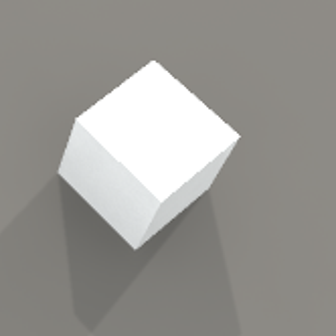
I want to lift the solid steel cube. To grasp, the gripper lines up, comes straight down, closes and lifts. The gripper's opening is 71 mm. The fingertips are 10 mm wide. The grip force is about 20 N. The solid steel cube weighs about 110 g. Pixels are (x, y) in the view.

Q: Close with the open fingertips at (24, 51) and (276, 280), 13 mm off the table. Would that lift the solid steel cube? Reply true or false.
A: true
